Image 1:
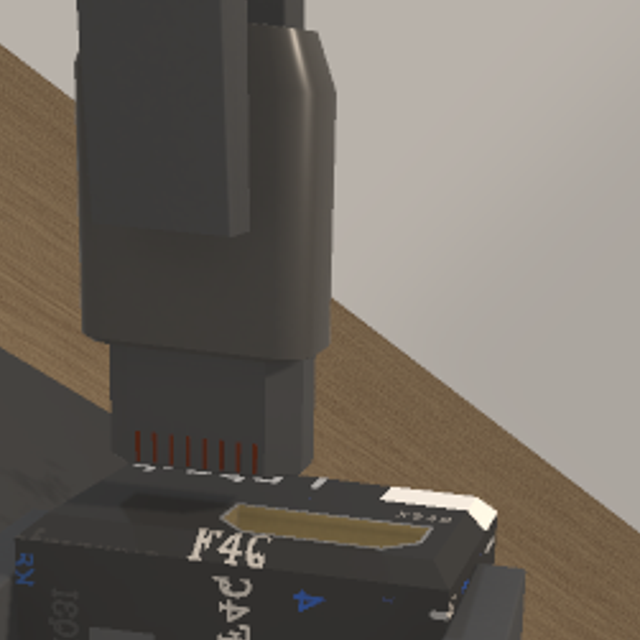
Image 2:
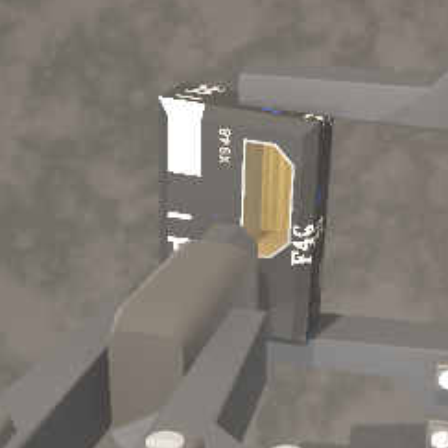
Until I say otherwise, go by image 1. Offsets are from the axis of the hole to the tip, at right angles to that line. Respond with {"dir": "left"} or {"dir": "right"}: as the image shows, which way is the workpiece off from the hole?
{"dir": "left"}
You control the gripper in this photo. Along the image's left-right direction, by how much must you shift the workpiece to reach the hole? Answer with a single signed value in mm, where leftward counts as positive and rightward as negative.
-12.5 mm
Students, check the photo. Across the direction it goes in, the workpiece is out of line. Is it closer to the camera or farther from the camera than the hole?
Farther
